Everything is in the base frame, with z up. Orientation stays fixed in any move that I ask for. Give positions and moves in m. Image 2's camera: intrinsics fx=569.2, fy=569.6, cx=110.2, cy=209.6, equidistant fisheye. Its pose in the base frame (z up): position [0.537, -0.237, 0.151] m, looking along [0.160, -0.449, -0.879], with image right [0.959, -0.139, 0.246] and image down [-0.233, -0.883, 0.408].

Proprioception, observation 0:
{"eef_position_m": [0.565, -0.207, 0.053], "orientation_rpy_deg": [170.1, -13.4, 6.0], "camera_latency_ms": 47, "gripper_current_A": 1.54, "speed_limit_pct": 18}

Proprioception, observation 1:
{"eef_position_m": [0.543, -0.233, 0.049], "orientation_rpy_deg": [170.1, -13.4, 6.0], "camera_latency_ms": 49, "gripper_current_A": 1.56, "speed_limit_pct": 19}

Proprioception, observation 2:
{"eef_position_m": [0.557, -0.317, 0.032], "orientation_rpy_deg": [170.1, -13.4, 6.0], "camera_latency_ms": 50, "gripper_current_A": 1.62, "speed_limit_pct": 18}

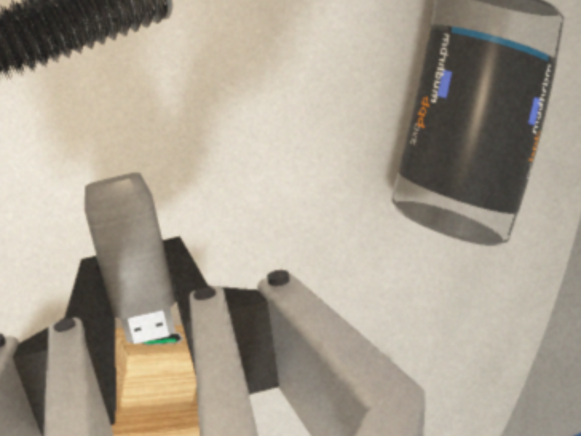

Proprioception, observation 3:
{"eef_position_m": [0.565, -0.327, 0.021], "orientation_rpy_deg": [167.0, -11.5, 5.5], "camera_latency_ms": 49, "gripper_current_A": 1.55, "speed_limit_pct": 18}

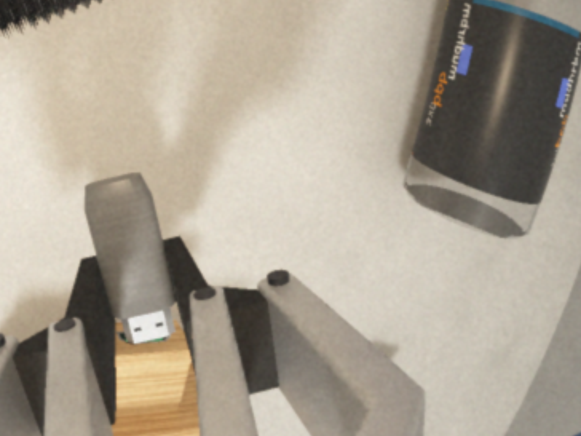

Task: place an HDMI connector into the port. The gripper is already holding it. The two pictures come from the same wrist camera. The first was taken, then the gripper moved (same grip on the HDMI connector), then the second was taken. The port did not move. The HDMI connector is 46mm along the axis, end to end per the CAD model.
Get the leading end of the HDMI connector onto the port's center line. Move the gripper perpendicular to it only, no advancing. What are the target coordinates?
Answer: [0.565, -0.327, 0.017]

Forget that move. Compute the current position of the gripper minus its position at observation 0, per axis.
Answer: [0.000, -0.120, -0.032]

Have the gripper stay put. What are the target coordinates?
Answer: [0.565, -0.327, 0.021]
